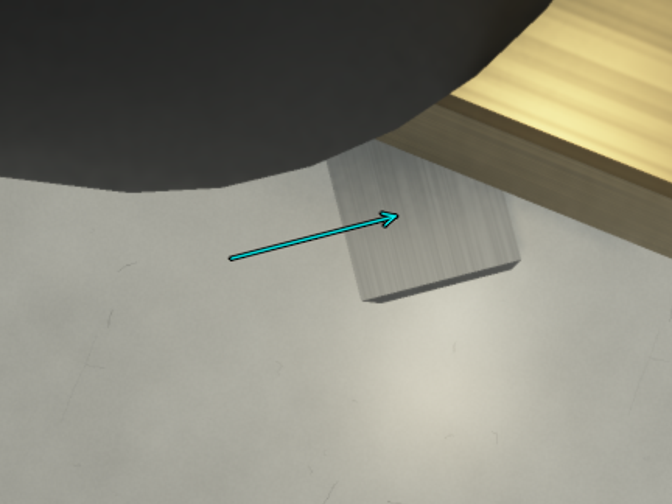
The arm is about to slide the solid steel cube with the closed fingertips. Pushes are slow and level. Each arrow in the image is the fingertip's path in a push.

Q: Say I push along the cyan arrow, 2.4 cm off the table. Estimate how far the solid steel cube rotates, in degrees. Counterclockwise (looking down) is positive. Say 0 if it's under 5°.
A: 0
